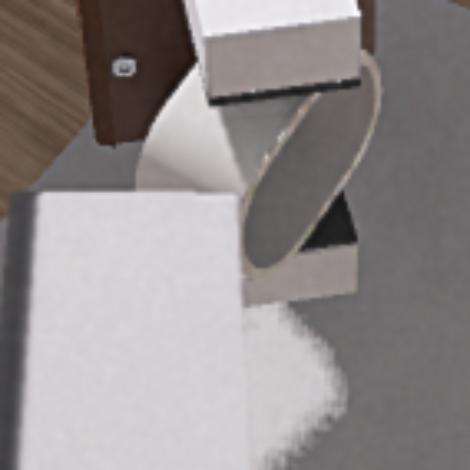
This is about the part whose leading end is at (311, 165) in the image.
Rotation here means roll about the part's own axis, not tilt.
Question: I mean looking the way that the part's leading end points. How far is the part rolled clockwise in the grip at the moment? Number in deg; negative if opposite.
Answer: 18
